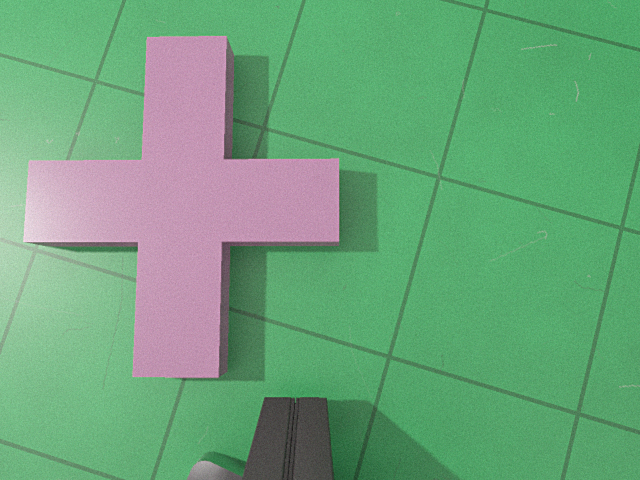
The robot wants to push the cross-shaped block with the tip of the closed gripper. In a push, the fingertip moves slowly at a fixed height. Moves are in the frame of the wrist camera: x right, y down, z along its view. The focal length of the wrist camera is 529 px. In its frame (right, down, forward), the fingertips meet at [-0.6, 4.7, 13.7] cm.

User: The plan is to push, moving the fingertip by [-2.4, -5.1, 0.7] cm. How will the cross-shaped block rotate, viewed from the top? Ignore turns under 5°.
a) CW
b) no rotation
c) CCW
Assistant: b

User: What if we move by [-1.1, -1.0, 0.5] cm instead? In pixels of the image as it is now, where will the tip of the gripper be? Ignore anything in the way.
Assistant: [256, 376]

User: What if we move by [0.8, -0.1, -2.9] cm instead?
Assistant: [331, 467]
